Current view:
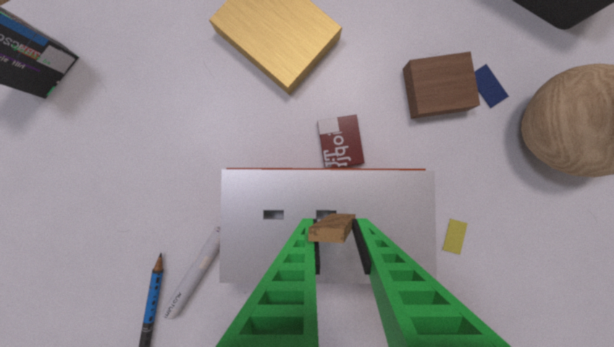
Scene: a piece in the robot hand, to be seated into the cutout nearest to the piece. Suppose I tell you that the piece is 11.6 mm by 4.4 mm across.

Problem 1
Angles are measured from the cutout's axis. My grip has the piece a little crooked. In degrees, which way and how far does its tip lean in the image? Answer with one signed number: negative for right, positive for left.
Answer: -16°

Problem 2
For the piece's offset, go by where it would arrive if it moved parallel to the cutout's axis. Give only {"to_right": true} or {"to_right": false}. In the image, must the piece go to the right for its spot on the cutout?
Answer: {"to_right": false}

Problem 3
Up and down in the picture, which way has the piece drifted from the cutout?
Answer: Up

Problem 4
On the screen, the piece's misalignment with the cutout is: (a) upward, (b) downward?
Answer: (a) upward

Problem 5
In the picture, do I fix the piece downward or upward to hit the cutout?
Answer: Fix it downward in the picture.
